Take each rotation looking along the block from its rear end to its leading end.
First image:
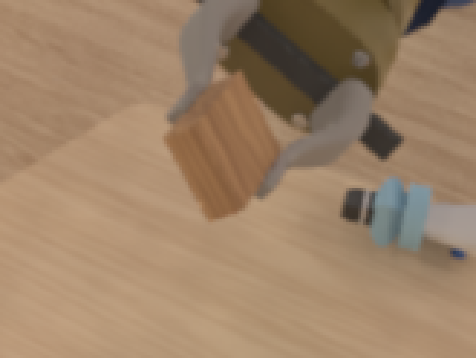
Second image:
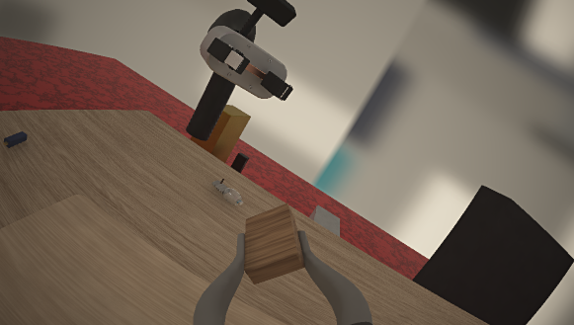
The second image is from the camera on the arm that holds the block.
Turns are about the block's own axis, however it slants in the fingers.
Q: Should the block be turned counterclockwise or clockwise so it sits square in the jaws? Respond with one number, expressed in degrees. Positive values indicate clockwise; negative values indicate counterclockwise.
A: 22.7
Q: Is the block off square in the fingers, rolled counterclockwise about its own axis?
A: Yes
